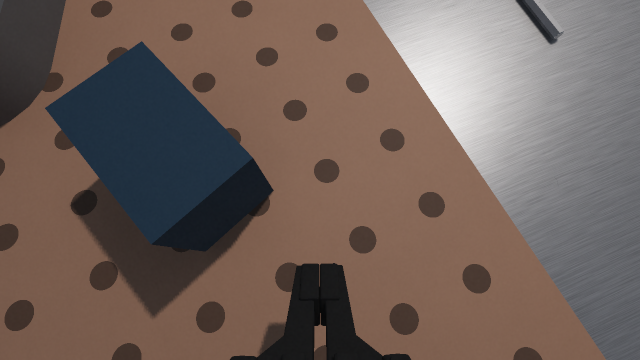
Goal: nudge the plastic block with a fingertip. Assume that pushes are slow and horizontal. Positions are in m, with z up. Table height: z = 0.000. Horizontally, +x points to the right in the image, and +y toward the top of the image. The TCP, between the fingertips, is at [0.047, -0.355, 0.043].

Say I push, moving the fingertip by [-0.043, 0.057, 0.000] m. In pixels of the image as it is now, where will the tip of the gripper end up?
[228, 150]

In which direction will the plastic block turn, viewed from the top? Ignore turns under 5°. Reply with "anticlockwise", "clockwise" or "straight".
anticlockwise

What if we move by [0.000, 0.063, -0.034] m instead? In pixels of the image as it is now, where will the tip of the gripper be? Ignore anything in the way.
[320, 161]

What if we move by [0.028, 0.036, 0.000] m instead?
[381, 192]

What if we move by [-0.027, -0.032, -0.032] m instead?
[265, 342]

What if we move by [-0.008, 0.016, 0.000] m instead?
[300, 238]

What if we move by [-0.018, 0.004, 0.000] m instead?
[277, 267]

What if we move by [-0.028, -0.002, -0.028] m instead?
[263, 279]

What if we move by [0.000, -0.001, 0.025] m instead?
[319, 282]

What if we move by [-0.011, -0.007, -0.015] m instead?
[296, 292]
